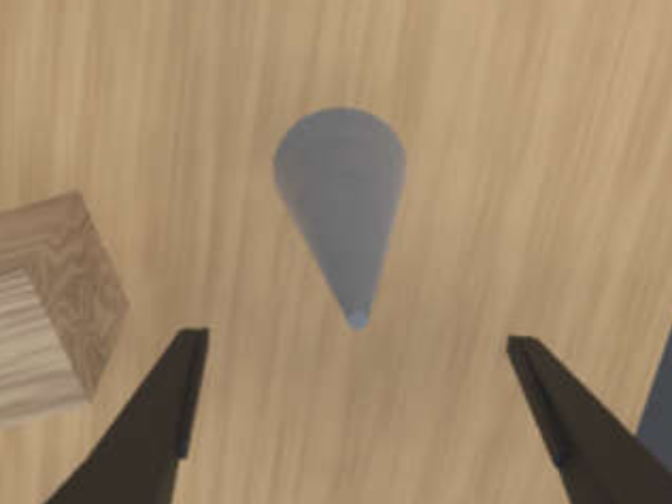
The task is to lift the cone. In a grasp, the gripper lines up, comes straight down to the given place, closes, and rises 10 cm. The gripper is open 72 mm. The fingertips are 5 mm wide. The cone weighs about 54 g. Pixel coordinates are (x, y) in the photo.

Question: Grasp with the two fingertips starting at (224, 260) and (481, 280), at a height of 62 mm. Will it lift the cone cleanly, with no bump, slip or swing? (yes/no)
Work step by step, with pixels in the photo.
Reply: Way in: clear.
The fingers overlap it by 21 mm from their tips.
Width at the pads: 15 mm
Once gripped, the pads press on it about 15° from head-on.
Weight: about 54 g
Center of mass: (343, 201), 0 mm horizontally from the middle of where it's gripped
The pads can hold that.
Answer: yes
